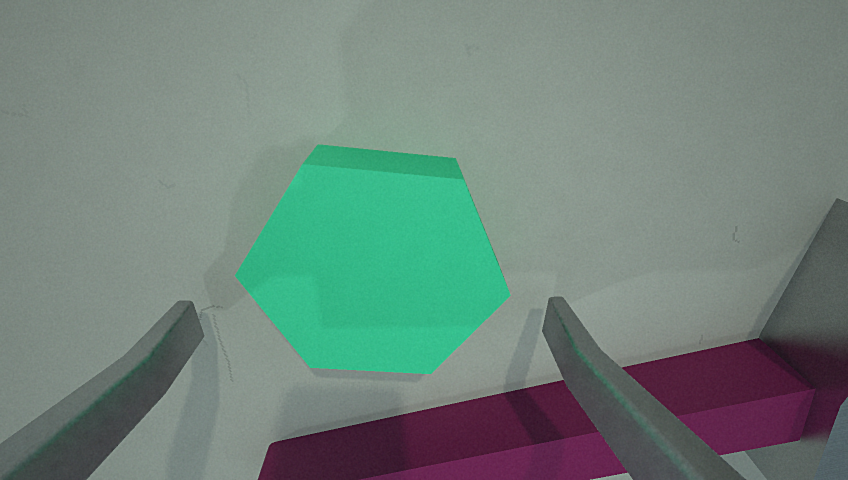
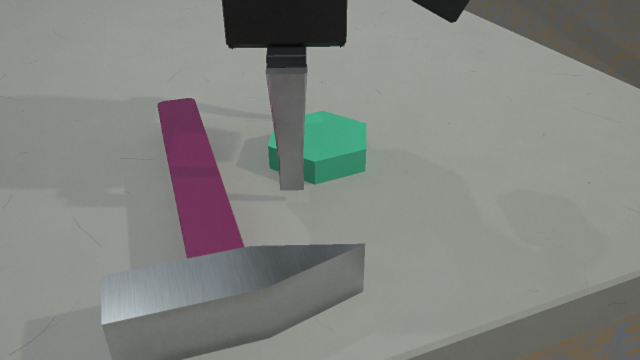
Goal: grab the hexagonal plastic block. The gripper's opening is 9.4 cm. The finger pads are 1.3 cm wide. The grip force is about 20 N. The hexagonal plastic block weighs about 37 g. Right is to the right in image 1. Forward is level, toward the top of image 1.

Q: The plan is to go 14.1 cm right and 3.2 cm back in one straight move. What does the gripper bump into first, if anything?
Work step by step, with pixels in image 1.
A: Path of the gripper's tip: (374, 317) to (817, 386)
Height above the table: 0.8 cm to 0.8 cm
After 2.5 cm, a finger hits the hexagonal plastic block at (291, 317).
Answer: The hexagonal plastic block
